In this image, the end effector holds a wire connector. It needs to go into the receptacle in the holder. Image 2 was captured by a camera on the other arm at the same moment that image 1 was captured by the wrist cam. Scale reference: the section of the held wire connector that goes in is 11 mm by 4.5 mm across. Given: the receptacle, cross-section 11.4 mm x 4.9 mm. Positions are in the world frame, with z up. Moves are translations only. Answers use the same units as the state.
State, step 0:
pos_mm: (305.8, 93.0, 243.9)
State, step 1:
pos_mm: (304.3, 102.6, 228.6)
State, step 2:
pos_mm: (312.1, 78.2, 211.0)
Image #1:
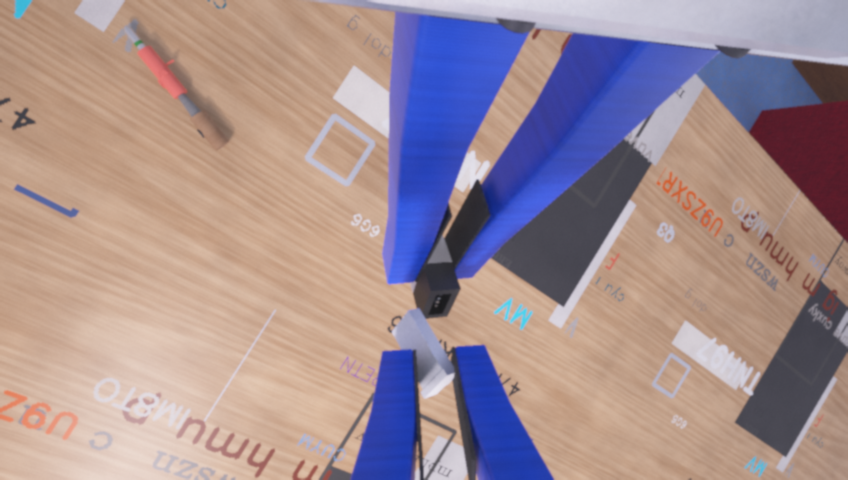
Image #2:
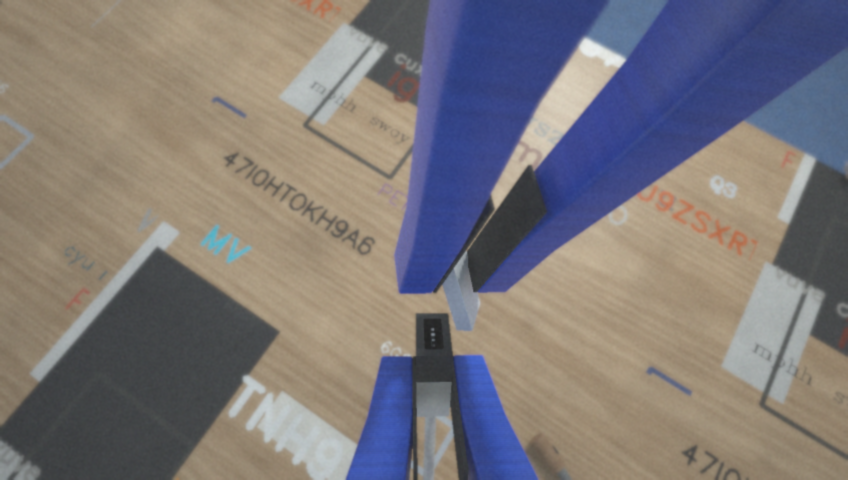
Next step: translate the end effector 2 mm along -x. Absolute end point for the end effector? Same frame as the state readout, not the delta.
(310.1, 78.2, 211.0)
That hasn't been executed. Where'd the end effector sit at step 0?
(305.8, 93.0, 243.9)
